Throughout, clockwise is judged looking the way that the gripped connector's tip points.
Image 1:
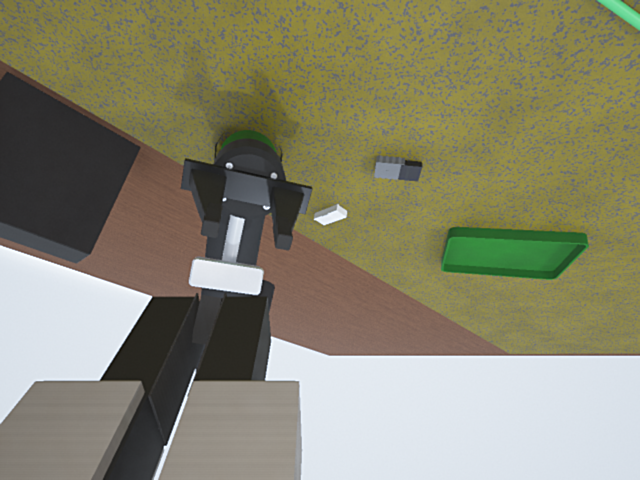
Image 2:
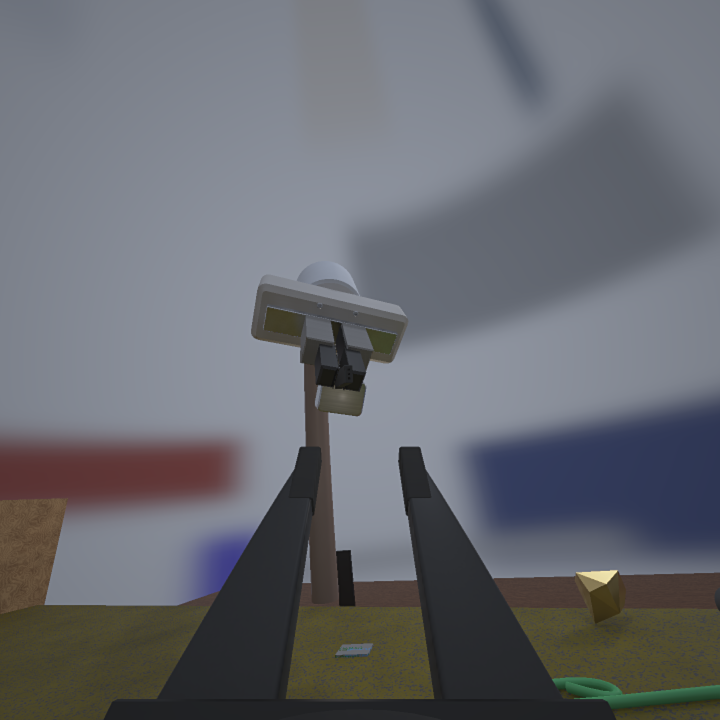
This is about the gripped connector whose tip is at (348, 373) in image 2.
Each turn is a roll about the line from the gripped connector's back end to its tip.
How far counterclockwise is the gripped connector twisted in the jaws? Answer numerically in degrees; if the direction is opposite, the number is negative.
-9.3

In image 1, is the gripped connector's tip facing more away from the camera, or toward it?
away
